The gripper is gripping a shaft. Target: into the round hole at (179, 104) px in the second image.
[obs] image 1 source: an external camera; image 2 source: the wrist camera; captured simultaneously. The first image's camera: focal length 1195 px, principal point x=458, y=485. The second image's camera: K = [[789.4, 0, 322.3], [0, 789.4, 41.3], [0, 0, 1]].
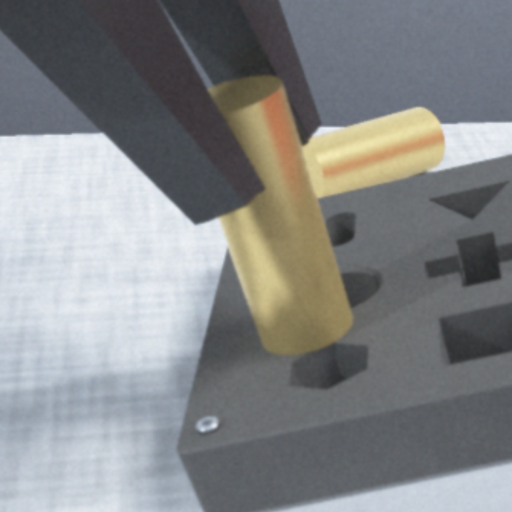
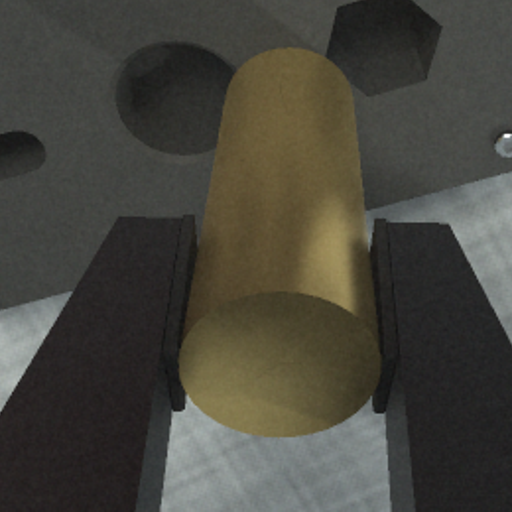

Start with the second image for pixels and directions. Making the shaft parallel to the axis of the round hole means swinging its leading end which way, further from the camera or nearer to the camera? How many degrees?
0°
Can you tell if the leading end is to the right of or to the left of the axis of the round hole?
Right
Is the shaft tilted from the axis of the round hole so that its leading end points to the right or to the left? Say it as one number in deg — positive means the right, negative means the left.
0
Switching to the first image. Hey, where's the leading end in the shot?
x=307, y=329
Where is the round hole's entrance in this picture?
x=334, y=290
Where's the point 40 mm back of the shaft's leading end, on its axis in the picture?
x=238, y=119
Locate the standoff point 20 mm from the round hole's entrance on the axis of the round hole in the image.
x=305, y=194
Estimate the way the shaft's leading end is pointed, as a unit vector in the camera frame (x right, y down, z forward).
[0.21, 0.79, 0.58]
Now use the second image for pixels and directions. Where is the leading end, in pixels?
x=289, y=104
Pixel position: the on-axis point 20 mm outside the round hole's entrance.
x=154, y=196
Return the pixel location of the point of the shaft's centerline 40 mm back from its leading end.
x=281, y=332
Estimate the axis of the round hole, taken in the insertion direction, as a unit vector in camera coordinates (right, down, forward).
[-0.02, -0.44, 0.90]
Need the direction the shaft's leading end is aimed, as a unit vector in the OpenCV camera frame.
[-0.02, -0.44, 0.90]
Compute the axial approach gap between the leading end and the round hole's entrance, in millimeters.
0.2 mm
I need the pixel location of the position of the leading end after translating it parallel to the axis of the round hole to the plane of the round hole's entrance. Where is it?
x=289, y=104
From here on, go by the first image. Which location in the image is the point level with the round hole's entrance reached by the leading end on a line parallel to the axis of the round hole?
x=307, y=330
